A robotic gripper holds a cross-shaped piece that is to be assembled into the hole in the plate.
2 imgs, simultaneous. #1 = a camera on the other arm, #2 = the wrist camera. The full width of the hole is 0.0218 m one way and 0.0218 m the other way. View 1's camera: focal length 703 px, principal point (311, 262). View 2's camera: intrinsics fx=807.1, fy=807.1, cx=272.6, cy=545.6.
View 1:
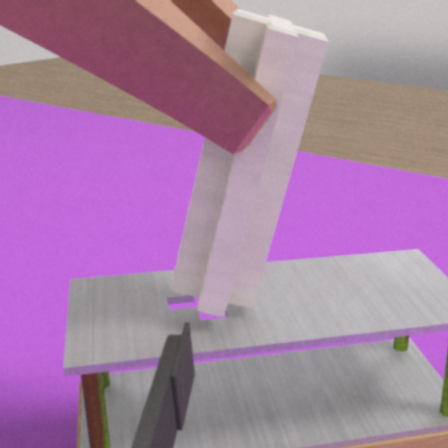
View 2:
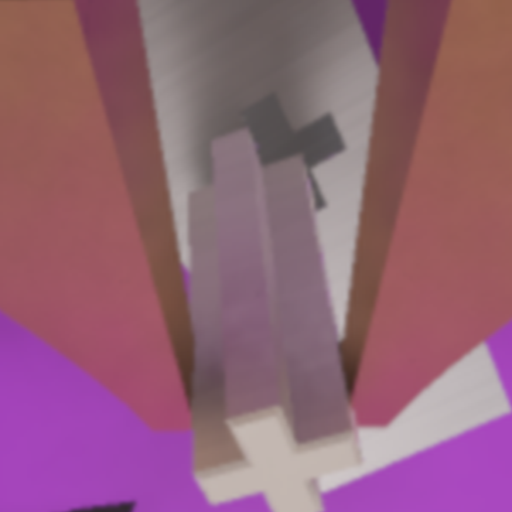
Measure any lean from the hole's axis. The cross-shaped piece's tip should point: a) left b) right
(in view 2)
b
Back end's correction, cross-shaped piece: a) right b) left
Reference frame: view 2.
b
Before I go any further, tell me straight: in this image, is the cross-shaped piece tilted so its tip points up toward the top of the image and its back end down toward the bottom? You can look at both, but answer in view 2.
Yes
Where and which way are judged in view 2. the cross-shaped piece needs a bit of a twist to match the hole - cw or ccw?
ccw
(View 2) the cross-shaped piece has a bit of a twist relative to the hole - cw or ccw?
cw
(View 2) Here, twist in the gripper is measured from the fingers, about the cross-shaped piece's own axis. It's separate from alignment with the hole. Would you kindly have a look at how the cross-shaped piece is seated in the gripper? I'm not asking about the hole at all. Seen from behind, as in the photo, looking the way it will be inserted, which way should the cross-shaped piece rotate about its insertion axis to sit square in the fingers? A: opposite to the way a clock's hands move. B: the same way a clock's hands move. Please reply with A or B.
B
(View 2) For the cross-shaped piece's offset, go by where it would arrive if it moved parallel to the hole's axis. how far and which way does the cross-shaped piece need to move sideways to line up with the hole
6.6 mm right
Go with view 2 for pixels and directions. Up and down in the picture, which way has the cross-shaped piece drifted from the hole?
Down
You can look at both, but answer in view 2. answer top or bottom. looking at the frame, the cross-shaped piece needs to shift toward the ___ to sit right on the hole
top
